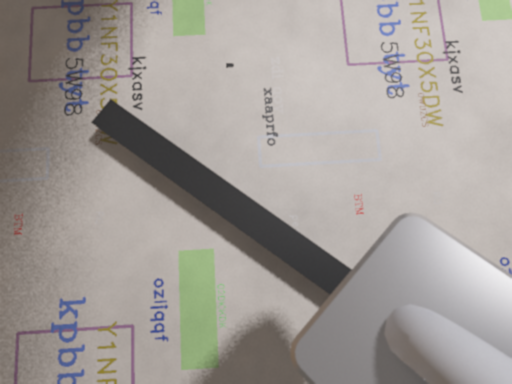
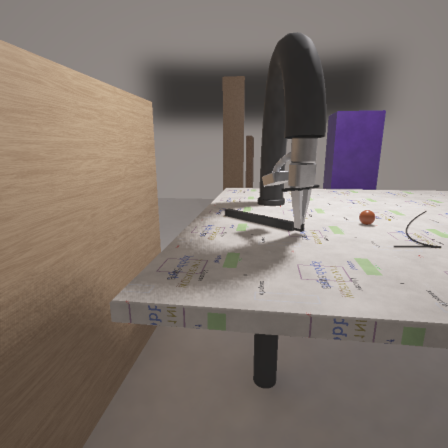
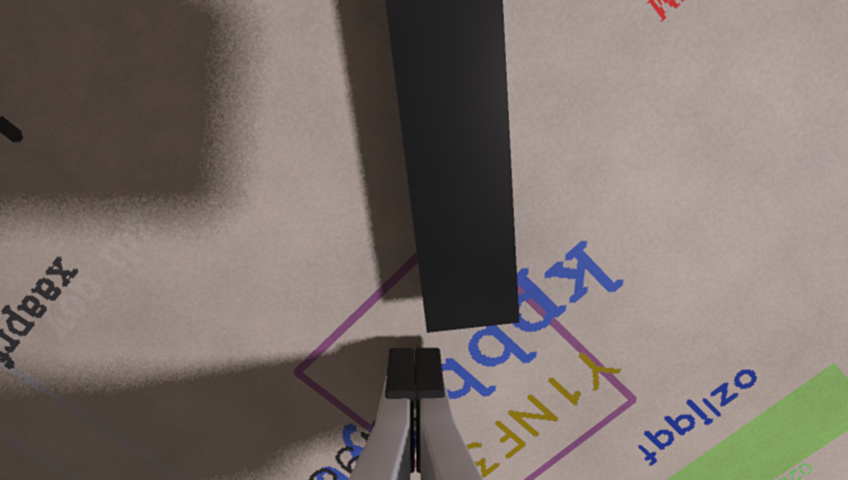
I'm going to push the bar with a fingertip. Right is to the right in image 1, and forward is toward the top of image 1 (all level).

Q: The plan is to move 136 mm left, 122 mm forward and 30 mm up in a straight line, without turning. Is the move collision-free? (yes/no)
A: no
